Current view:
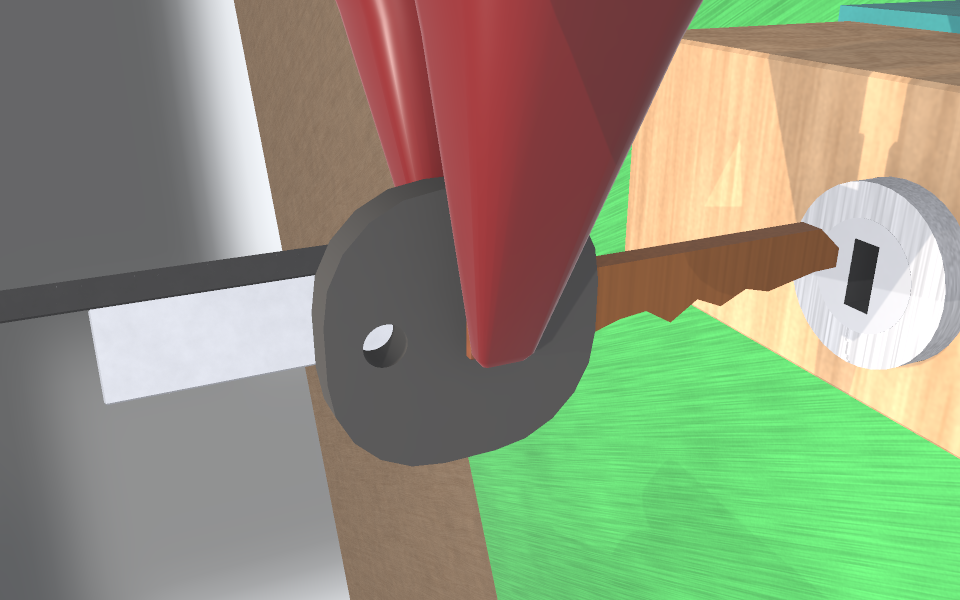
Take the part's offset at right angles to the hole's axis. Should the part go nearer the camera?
No
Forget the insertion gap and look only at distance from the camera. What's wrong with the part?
Too close to the camera.
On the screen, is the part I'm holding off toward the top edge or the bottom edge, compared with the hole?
top
